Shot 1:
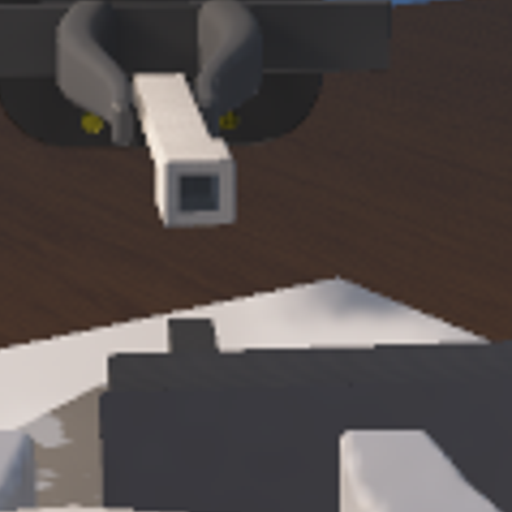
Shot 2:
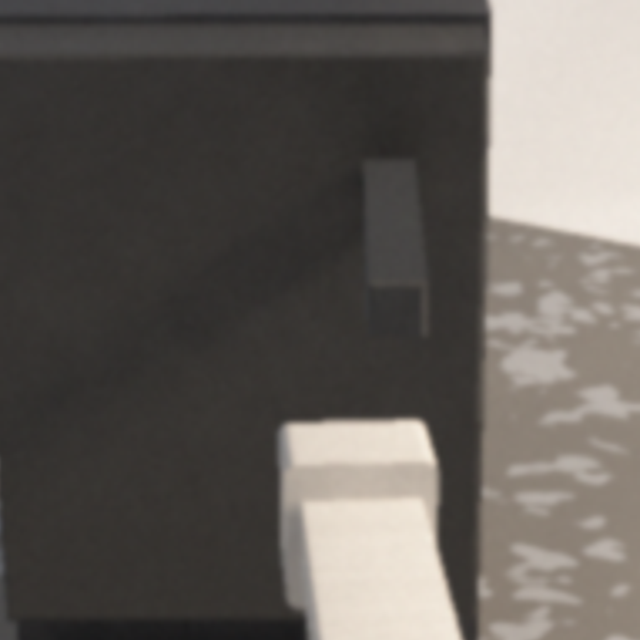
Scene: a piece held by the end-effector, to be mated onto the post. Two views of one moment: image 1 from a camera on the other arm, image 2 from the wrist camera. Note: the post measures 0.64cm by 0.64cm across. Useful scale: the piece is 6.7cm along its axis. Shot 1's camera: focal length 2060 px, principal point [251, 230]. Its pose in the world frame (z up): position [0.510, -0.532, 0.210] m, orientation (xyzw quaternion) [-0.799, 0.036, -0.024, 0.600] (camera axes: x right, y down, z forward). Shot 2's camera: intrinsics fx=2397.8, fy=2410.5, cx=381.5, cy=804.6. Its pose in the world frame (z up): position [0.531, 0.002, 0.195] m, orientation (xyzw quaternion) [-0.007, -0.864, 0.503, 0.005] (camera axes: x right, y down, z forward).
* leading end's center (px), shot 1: [199, 193]
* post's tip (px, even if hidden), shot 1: [190, 338]
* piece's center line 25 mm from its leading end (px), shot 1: [182, 150]
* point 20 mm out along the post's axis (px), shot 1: [182, 295]
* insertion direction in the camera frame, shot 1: [0.09, 0.28, -0.96]
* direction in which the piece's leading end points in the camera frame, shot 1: [0.15, 0.33, -0.93]
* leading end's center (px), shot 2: [352, 491]
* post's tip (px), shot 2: [397, 310]
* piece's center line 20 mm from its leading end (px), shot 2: [369, 574]
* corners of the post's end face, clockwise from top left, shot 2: [373, 286], [422, 286], [422, 334], [373, 334]
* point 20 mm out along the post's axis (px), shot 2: [402, 373]
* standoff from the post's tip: 63 mm
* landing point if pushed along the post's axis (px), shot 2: [349, 268]
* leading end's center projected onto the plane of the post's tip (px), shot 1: [226, 306]
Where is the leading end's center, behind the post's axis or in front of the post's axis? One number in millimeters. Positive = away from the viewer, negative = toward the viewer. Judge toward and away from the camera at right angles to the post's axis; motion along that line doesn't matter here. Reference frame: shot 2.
-5
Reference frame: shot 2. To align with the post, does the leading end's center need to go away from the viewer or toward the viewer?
away
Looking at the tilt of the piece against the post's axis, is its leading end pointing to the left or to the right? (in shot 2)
left
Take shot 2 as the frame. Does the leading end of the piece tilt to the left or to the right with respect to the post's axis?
left
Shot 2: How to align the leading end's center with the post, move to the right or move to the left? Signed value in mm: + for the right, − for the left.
+5
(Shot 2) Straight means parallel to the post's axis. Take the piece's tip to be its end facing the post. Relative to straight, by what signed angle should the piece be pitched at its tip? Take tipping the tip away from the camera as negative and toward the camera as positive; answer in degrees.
+3°
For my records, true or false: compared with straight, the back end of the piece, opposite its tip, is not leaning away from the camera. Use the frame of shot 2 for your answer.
True
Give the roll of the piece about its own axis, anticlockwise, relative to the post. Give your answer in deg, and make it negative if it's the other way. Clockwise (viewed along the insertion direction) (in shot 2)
0
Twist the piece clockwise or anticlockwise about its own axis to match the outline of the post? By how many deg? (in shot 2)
0°
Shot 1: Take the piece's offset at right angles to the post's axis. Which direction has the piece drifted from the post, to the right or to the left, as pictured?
It has drifted to the right.
